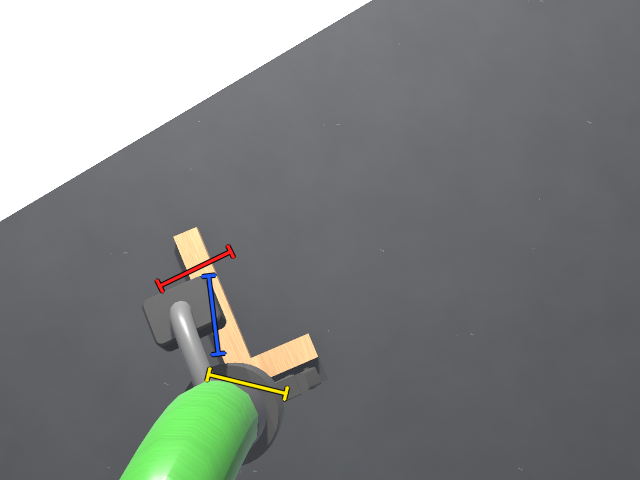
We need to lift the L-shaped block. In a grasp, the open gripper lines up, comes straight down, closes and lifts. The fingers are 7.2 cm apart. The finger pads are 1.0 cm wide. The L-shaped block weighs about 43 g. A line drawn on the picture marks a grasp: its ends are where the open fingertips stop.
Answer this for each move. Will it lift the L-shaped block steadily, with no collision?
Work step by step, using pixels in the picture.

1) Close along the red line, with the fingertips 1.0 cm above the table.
Open fingertips: [159, 286] and [230, 251]
Way in: clear.
The fingers overlap it by 0.5 cm from their tips.
Width at the pads: 2.2 cm
Once gripped, the pads press on it head-on.
Weight: about 43 g
Center of mass: [235, 322], 6.1 cm horizontally from the middle of where it's gripped
The pads can hold that.
Answer: Yes.
